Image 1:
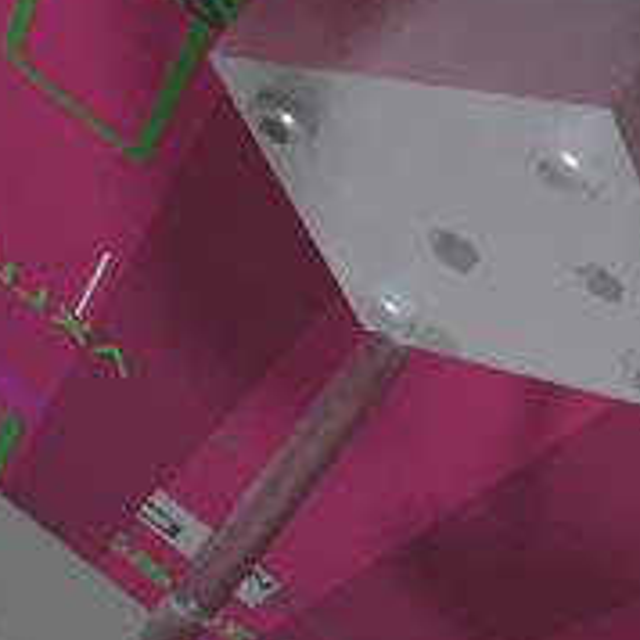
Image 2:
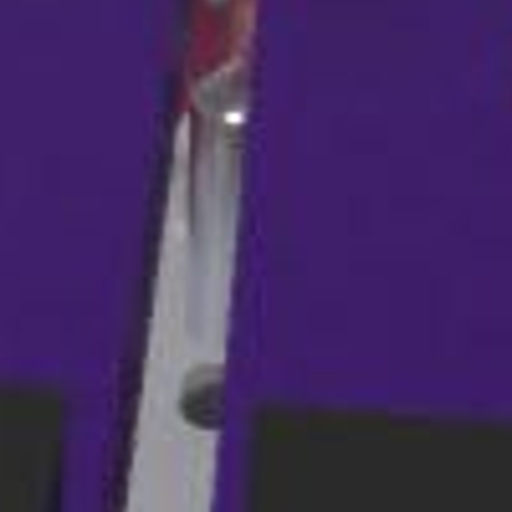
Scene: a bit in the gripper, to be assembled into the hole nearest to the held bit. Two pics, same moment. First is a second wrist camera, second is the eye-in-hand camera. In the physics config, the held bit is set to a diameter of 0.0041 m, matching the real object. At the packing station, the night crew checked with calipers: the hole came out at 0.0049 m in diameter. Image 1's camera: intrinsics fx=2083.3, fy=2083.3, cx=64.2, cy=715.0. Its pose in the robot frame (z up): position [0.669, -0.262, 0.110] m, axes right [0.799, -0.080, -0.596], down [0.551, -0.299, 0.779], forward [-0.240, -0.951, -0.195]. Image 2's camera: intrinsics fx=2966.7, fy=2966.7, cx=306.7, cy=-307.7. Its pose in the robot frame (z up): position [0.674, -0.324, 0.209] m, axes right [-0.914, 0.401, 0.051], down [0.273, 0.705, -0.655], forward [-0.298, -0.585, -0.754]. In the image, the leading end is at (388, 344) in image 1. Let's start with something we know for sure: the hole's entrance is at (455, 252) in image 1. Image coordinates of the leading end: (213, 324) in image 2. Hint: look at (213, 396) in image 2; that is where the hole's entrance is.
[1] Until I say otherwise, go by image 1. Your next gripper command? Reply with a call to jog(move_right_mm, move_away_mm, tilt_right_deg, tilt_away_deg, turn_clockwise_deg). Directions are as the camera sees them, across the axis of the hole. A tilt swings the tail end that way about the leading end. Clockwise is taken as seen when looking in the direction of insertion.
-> jog(-0.2, -0.1, 0, 0, 0)
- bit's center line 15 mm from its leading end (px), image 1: (277, 491)
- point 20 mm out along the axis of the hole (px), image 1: (309, 445)
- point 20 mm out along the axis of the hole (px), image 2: (221, 239)
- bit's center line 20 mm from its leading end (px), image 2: (223, 154)
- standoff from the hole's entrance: 9 mm
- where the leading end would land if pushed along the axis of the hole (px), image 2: (210, 395)
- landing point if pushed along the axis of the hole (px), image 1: (457, 254)
